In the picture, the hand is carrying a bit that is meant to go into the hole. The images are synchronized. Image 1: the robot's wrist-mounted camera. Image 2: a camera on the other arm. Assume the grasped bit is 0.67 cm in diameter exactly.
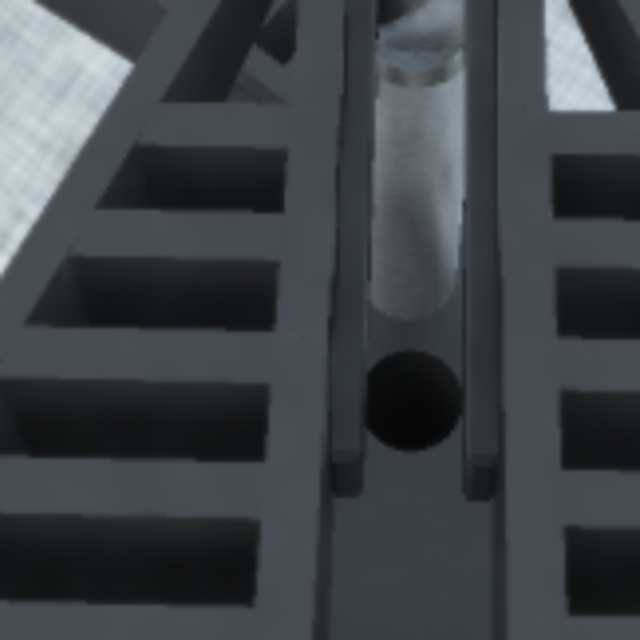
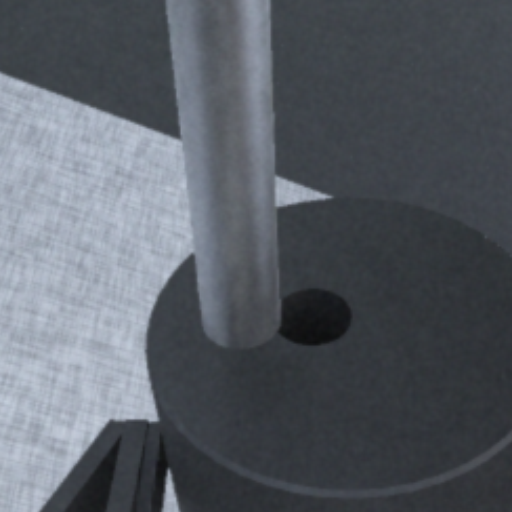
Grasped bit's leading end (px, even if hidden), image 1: (408, 277)
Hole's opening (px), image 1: (410, 400)
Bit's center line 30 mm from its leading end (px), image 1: (415, 83)
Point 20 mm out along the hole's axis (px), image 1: (412, 285)
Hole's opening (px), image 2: (312, 316)
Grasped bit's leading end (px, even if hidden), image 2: (241, 326)
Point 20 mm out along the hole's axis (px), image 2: (306, 131)
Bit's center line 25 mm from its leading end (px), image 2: (222, 61)
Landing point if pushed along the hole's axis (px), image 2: (245, 355)
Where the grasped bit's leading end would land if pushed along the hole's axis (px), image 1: (408, 298)

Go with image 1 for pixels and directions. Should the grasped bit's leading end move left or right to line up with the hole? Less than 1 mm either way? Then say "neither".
neither

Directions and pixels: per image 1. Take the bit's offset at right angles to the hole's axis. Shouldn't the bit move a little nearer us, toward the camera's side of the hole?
Yes

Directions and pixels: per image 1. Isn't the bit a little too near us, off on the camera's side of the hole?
No

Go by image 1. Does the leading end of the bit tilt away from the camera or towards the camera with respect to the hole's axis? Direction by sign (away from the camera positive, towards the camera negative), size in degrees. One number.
2

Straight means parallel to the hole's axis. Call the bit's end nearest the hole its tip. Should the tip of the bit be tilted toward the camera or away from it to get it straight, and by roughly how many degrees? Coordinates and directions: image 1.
Toward the camera, 2°

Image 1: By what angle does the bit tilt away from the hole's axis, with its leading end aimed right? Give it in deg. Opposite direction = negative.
0

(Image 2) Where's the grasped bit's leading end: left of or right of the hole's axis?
Left
